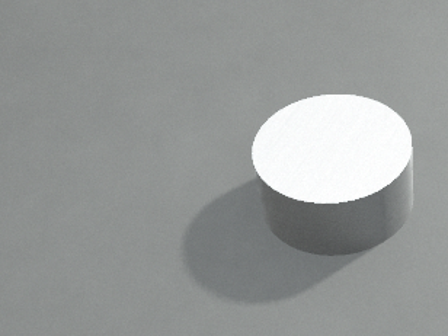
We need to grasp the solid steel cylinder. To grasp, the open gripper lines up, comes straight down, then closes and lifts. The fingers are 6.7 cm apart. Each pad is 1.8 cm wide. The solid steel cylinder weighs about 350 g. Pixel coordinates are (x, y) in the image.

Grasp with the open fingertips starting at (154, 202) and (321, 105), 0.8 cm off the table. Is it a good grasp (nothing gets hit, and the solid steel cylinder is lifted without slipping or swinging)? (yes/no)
no
